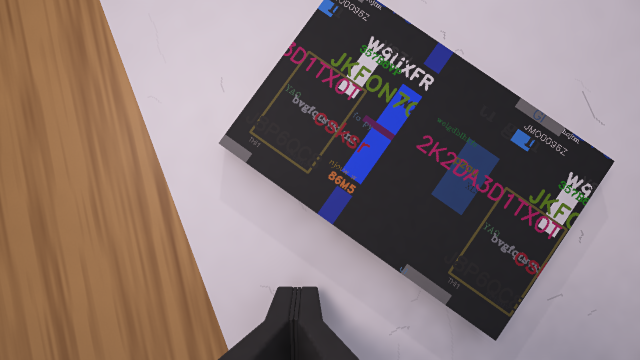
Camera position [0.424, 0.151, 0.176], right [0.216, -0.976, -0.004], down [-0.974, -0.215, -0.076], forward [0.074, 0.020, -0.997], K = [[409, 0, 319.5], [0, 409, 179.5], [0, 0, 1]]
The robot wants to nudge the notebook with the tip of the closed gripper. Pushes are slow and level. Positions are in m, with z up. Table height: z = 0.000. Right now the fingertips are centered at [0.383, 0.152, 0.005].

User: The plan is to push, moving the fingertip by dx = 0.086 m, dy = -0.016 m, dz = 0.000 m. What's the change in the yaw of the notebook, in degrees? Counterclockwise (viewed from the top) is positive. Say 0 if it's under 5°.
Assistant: -30

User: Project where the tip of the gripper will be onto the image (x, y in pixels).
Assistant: [379, 116]

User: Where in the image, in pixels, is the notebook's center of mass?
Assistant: [412, 154]
